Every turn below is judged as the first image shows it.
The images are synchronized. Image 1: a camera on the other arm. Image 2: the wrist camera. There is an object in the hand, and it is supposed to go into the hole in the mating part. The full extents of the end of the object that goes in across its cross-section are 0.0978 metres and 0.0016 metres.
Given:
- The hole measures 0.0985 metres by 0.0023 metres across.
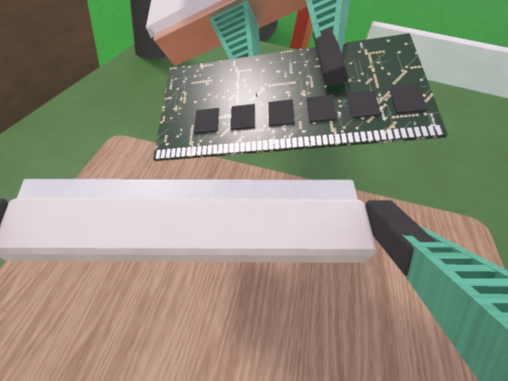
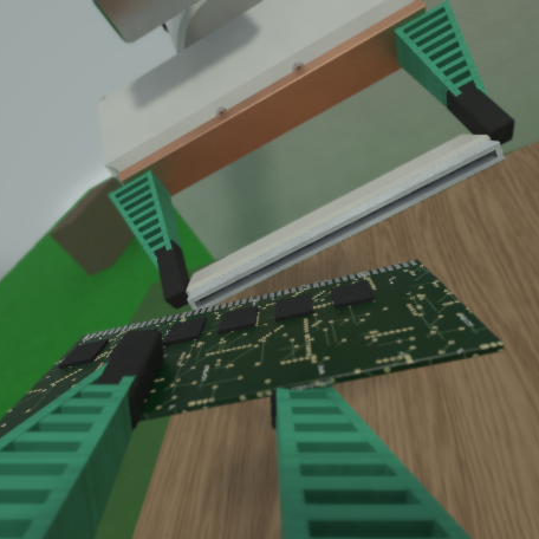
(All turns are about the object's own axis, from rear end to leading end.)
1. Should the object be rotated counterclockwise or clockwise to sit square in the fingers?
Counterclockwise
